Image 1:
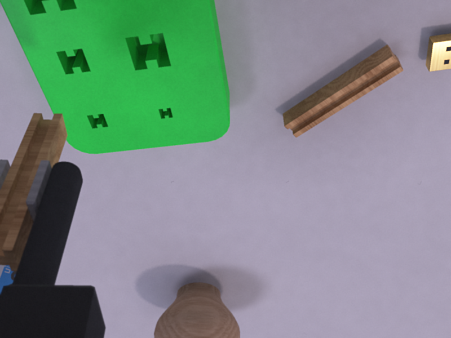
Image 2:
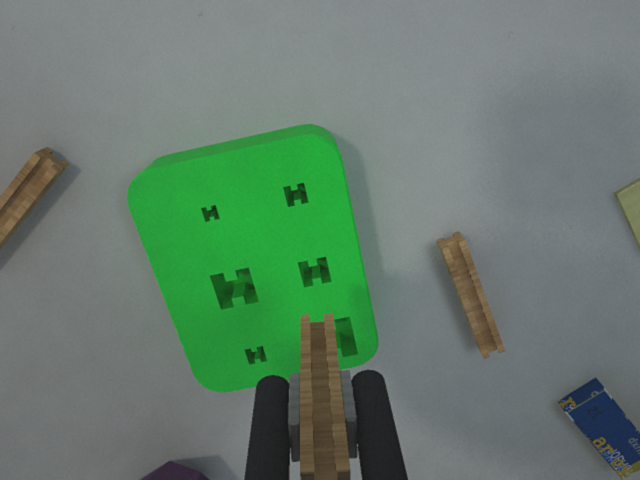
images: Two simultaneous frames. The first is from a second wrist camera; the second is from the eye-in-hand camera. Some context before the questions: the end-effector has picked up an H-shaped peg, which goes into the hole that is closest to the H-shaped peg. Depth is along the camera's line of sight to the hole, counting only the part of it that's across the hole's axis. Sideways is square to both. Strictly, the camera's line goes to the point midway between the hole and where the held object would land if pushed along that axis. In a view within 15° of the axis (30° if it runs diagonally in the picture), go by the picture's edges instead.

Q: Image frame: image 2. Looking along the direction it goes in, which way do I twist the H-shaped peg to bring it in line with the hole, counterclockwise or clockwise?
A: Twist it 10° counterclockwise.
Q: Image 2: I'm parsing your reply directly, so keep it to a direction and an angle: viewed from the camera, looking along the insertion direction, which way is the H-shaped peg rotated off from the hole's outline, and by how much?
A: clockwise 10°
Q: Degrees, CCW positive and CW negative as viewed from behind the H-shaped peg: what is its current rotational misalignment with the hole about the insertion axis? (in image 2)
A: -10°
